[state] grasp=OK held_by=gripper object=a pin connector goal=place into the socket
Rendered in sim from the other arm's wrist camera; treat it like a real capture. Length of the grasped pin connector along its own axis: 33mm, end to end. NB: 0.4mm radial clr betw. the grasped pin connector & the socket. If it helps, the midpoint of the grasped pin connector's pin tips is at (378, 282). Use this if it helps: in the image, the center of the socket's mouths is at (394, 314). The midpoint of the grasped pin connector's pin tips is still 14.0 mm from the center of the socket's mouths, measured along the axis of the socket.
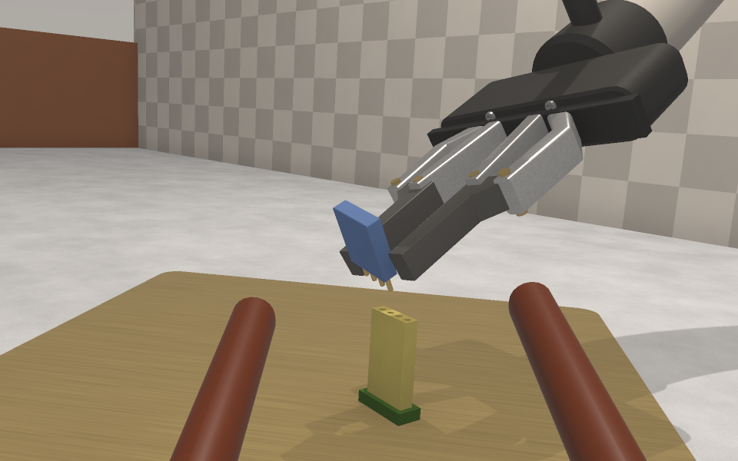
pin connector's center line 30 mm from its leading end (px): (357, 219)
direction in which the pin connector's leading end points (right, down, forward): [0.26, 0.79, 0.56]
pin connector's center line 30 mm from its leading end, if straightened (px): (383, 204)
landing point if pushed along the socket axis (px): (376, 317)

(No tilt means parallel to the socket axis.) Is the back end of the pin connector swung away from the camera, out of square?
No

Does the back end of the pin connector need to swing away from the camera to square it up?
Yes

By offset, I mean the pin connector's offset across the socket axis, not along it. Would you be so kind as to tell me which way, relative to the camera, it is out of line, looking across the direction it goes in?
Toward the camera

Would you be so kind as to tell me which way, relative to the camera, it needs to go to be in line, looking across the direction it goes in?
Away from the camera

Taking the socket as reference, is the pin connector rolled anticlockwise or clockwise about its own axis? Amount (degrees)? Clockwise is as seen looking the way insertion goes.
clockwise, 2 degrees
